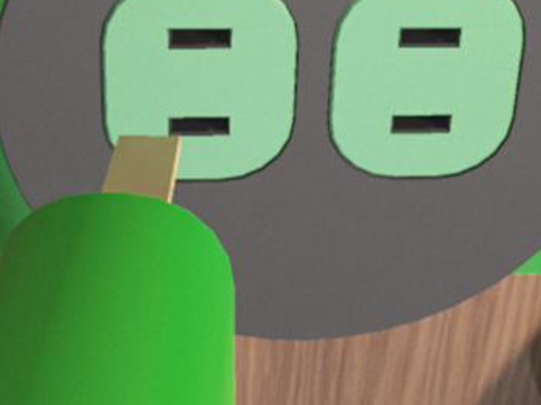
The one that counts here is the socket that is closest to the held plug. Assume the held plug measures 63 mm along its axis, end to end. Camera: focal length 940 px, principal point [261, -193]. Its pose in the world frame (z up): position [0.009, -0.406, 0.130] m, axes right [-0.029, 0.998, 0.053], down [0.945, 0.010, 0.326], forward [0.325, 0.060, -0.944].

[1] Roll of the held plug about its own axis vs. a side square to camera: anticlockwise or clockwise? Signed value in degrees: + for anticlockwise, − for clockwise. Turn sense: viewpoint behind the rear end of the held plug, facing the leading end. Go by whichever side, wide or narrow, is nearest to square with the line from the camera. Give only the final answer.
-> 12
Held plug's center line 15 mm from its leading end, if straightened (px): [141, 314]
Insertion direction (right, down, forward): [-0.05, -0.33, 0.94]
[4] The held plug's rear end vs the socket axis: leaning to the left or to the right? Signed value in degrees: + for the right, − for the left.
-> -5
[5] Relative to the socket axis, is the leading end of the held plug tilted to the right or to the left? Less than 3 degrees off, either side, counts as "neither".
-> Right
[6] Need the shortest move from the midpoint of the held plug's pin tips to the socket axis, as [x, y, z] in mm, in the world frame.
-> [-0.7, 4.8, 0.0]
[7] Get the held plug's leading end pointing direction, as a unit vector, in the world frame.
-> [0.11, 0.08, -0.99]
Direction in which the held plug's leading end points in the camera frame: [0.02, -0.22, 0.97]
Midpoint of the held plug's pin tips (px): [151, 194]
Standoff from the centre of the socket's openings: 18.1 mm
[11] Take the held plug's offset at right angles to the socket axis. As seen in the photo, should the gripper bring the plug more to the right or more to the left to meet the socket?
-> It should bring it more to the right.
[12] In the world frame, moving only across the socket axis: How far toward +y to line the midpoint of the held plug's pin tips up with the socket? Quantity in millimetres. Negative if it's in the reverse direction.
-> 4.8
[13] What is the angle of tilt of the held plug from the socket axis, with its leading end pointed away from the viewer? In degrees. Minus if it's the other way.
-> 6
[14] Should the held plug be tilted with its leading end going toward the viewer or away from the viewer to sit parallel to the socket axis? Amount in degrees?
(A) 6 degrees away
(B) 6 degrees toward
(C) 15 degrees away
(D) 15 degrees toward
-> B
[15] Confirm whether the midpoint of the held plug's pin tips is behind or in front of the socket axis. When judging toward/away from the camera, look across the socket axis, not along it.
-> Behind
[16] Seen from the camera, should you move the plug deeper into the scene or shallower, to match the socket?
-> Shallower
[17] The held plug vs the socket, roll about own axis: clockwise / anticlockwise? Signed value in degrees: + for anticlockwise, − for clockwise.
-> 2
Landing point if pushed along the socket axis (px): [160, 88]
